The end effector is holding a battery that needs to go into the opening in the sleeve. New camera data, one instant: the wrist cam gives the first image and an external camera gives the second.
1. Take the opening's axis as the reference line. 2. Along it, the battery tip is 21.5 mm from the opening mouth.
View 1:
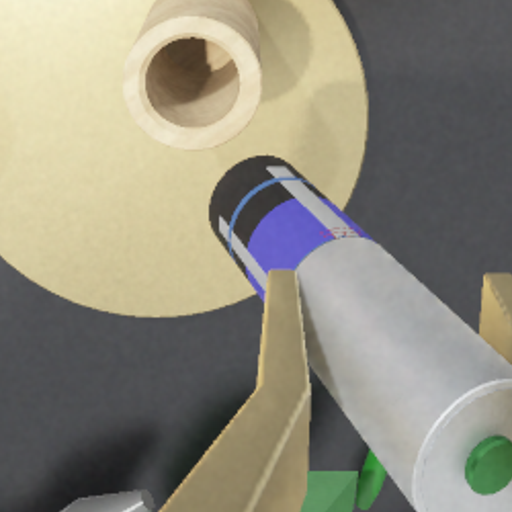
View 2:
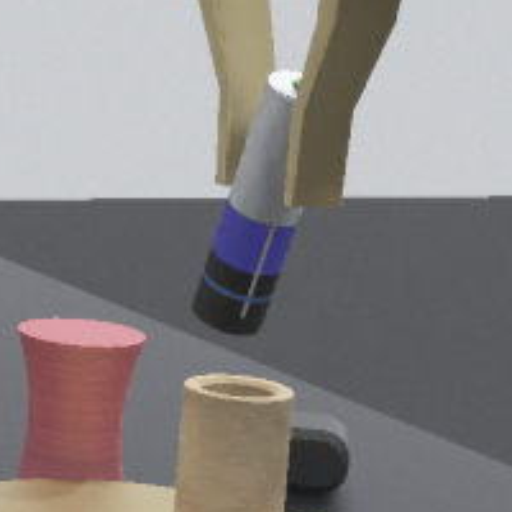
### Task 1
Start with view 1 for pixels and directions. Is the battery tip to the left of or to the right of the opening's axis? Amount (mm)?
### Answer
right, 13.3 mm

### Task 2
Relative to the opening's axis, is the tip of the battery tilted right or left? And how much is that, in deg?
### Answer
left, 21°

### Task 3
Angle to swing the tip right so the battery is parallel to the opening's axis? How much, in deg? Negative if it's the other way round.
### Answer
21

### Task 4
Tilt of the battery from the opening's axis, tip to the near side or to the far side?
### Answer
far side

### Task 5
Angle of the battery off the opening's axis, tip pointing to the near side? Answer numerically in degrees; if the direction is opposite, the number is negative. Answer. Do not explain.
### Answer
-2

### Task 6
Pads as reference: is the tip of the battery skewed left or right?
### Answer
left

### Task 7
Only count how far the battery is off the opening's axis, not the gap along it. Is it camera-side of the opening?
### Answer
No.
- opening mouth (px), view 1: (192, 85)
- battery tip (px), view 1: (256, 203)
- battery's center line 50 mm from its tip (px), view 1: (410, 374)
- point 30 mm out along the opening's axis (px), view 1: (181, 143)
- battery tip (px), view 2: (226, 316)
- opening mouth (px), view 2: (239, 387)
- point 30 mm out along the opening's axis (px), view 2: (248, 271)
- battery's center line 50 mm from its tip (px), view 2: (286, 142)
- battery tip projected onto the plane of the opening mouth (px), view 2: (219, 401)
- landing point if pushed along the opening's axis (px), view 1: (254, 154)
